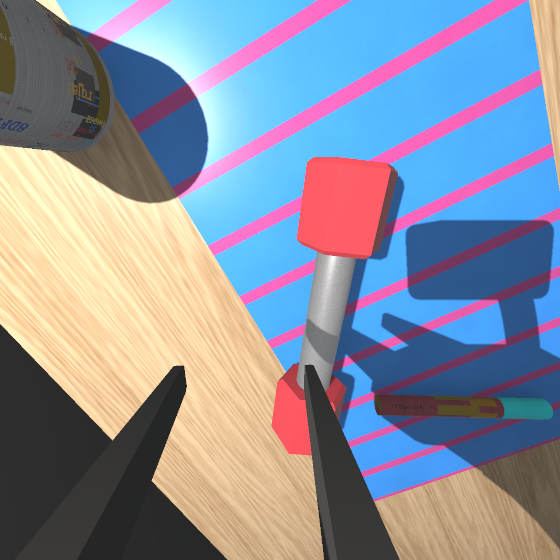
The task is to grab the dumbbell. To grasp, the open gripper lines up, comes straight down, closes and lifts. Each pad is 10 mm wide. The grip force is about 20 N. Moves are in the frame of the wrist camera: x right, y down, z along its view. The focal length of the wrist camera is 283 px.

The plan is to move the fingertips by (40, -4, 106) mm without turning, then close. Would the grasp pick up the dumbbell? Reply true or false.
true

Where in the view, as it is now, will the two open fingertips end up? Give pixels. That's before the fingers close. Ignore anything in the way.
(296, 317) and (349, 317)

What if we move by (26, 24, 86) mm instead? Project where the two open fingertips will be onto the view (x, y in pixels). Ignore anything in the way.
(274, 366) and (334, 366)

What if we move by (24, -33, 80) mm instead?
(270, 275) and (332, 275)

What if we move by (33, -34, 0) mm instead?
(292, 266) and (410, 265)

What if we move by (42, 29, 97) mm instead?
(299, 370) and (356, 369)
